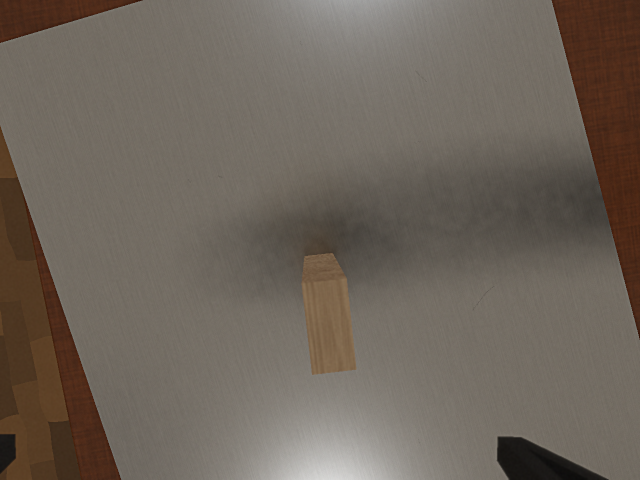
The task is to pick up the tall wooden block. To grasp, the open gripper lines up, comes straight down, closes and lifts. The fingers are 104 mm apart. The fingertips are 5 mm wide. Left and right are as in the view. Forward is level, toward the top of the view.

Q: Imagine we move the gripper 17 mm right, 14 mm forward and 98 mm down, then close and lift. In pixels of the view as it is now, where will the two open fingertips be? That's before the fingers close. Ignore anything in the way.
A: (199, 298) and (446, 301)

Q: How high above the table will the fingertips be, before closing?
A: 63 mm

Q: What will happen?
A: It's held firmly, and lifts cleanly.
